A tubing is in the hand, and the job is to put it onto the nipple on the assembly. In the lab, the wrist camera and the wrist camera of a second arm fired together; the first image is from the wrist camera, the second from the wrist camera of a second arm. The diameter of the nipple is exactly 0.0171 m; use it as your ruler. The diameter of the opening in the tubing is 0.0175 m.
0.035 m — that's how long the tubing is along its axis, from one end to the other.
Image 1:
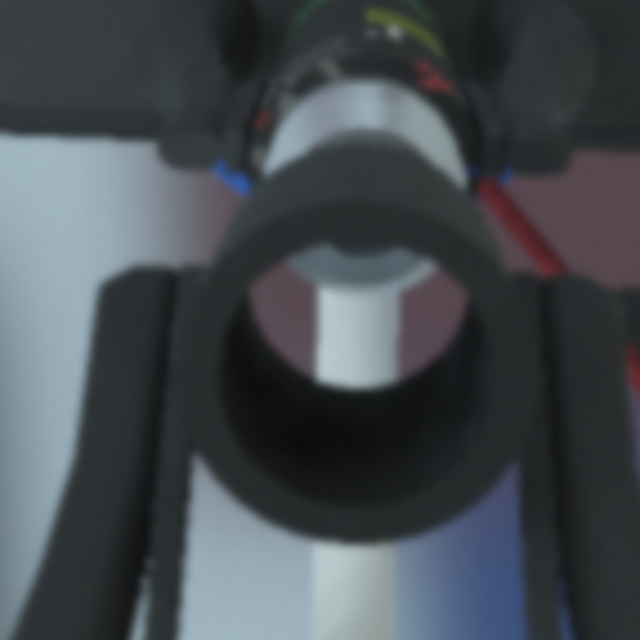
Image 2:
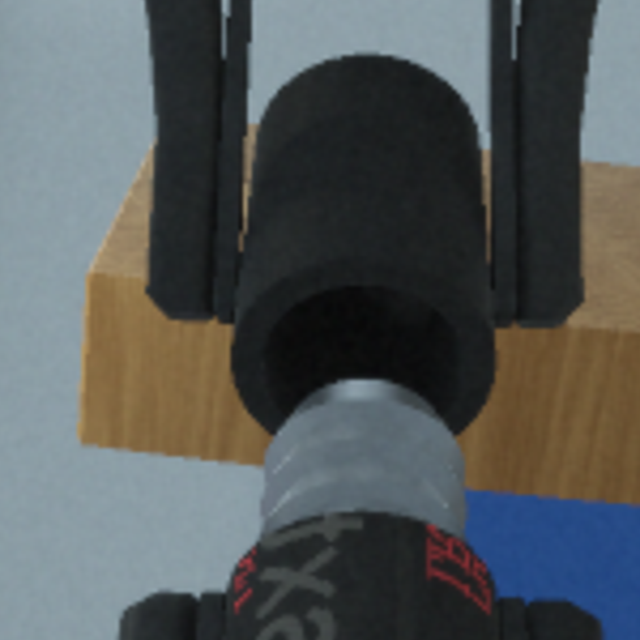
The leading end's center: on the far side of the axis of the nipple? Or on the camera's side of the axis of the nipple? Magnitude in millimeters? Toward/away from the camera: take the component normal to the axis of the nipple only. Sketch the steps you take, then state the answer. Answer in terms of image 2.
Leading end at (363, 367), nipple at (365, 437)
Gap along the axis ≈ 2.6 mm
Pushed straight on, it lands at (362, 388)
Its miss has a component of 48.7 px towards the camera
Scale that way ≈ 8.61 px/mm
Offset = 48.7 / 8.61 = 5.7 mm
So: camera's side, 5.7 mm
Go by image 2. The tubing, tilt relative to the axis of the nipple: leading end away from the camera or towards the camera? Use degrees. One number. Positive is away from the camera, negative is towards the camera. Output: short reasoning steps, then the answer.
Leading end at (363, 367)
30 mm back along its center line: (367, 178)
If it were straight, that would be at (367, 167)
The difference has a component of 11.6 px away from the camera
At about 8.3 px/mm, that's 11.6 / 8.3 = 1.4 mm
Its back end leans asin(1.4 / 30) = 3° that way, so its leading end points towards the camera
So: -3
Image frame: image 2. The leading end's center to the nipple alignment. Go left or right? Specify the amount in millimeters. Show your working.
Leading end at (363, 367), nipple at (365, 437)
Gap along the axis ≈ 2.6 mm
Pushed straight on, it lands at (362, 388)
Its miss has a component of 3.4 px left
Scale that way ≈ 11.72 px/mm
Offset = 3.4 / 11.72 = 0.3 mm
So: right, 0.3 mm
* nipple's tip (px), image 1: (363, 207)
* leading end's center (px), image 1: (358, 281)
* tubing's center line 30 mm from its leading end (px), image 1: (357, 360)
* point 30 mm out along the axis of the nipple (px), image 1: (363, 289)
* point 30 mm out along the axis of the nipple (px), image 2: (369, 229)
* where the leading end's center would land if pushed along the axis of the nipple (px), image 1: (359, 274)
